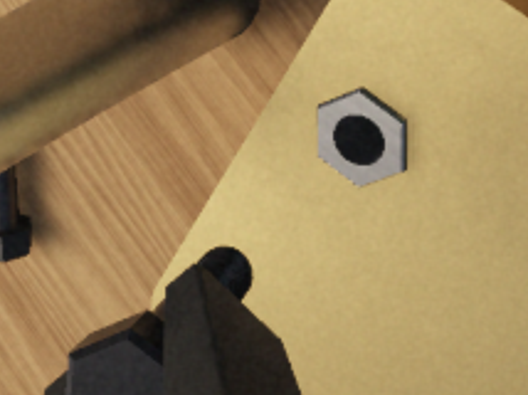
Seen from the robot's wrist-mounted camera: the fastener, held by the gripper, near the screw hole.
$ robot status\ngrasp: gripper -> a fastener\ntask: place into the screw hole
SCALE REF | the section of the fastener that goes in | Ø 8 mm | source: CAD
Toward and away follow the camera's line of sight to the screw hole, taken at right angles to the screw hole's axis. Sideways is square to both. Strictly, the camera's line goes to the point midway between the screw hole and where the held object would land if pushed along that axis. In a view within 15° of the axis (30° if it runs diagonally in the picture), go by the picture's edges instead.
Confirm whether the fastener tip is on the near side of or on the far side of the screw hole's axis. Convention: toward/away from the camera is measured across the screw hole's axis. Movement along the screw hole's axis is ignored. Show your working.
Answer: Tip at [225, 272], screw hole at [358, 140]
Gap along the axis ≈ 38.2 mm
Pushed straight in, it lands at [332, 166]
Its miss has a component of 36.8 px to the far side
Scale that way ≈ 5.27 px/mm
Offset = 36.8 / 5.27 = 7.0 mm
So: far side
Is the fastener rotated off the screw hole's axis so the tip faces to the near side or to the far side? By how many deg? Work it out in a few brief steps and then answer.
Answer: If it were straight, the fastener would be seen about 39° from end-on
It's seen about 19° from end-on
Its back end leans 39 - 19 = 20° to the near side, so its tip points to the far side
So: 20° to the far side
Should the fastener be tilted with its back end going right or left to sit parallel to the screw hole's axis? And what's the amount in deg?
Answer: 2° left
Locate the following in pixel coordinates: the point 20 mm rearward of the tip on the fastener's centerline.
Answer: [192, 314]
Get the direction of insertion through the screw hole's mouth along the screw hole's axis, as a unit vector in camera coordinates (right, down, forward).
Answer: [0.49, -0.26, 0.83]
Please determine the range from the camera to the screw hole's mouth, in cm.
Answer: 20.8 cm
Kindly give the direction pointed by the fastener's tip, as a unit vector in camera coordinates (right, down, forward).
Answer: [0.25, -0.03, 0.97]
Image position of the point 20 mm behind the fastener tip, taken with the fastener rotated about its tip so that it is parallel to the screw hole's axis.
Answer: [153, 345]
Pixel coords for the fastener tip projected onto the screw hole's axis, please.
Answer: [254, 244]
